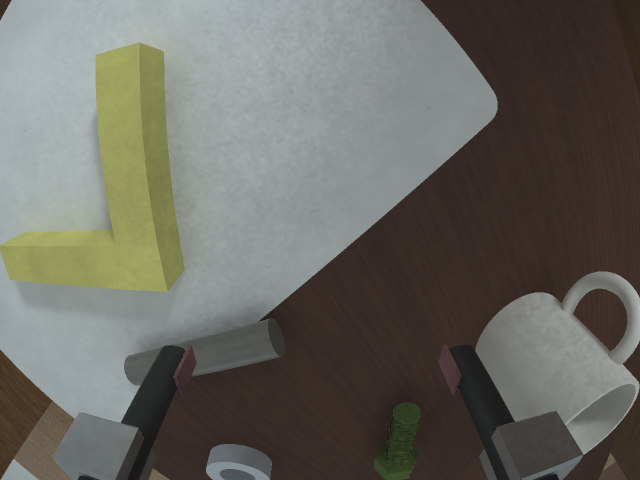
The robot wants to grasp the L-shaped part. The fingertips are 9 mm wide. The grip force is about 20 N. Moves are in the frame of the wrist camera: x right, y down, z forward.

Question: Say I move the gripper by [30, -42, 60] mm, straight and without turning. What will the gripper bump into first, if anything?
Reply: The table

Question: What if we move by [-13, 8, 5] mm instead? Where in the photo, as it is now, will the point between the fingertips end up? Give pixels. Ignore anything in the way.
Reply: [284, 373]

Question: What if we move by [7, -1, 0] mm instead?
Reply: [336, 356]

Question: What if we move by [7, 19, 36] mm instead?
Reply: [333, 368]

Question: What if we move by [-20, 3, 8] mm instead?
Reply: [266, 359]

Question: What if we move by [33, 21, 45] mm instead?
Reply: [382, 364]

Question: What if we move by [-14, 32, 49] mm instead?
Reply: [292, 381]

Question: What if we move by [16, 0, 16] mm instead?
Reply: [357, 345]
